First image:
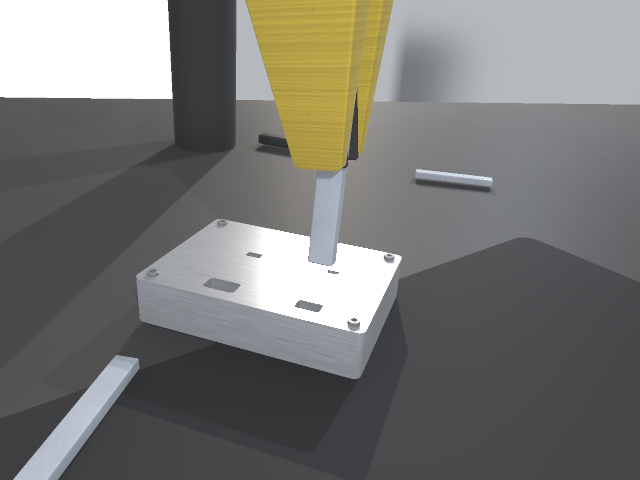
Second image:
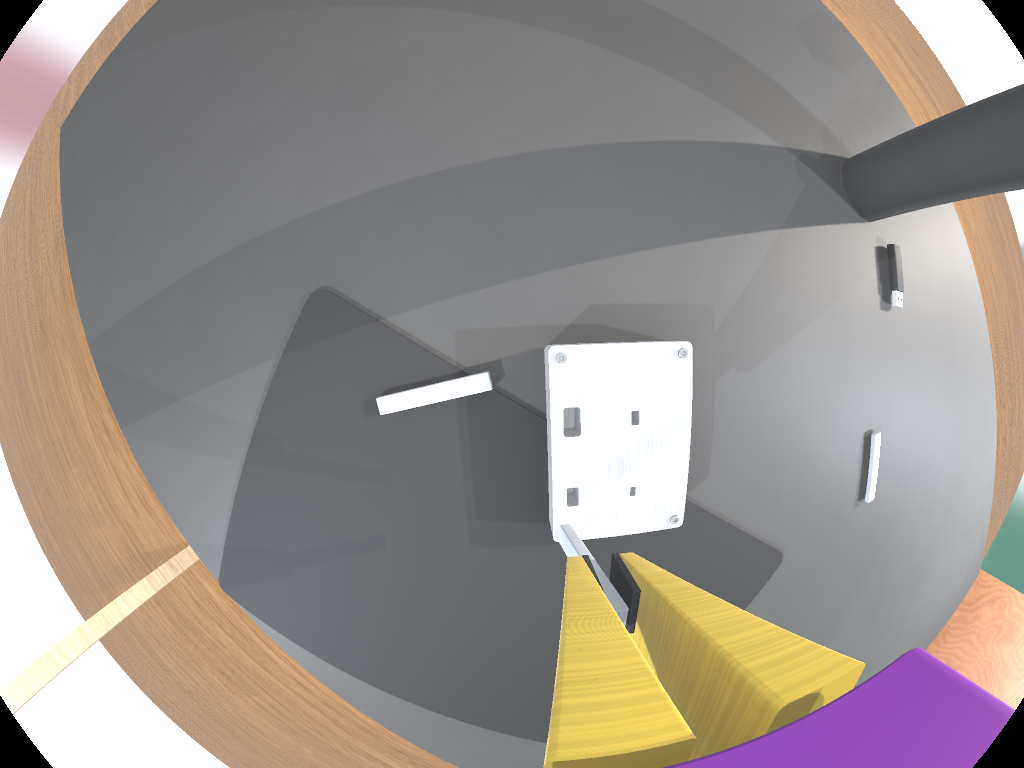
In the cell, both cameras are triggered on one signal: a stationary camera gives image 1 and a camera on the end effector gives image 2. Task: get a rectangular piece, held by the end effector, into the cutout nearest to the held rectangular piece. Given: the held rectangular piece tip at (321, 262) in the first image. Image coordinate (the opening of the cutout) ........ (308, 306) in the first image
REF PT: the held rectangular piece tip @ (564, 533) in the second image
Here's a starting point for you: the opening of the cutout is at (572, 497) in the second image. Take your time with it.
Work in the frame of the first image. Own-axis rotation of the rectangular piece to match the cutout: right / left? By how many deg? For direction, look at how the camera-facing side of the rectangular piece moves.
right, 2.8°
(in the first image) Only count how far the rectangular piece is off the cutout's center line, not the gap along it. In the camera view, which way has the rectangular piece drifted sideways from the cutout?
To the right
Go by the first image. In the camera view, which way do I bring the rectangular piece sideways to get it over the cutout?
To the left
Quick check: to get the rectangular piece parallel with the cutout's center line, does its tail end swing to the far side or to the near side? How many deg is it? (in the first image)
near side, 8.6°
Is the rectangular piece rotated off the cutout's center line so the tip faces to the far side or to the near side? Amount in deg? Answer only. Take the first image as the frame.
near side, 8.6°
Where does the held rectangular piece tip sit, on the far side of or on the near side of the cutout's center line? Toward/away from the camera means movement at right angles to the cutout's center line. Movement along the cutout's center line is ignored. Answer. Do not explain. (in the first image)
near side
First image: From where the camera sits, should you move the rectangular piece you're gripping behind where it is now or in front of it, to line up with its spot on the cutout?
Behind
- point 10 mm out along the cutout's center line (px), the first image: (310, 283)
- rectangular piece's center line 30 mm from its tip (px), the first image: (331, 178)
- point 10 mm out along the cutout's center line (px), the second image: (576, 506)
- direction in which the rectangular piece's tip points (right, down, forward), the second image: [-0.16, -0.09, 0.98]
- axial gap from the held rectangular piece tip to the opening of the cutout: 23.2 mm
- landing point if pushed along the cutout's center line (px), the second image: (558, 509)
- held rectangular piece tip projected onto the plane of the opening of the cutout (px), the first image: (317, 318)
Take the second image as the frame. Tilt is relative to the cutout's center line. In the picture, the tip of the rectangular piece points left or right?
left
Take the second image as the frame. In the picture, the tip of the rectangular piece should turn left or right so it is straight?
right
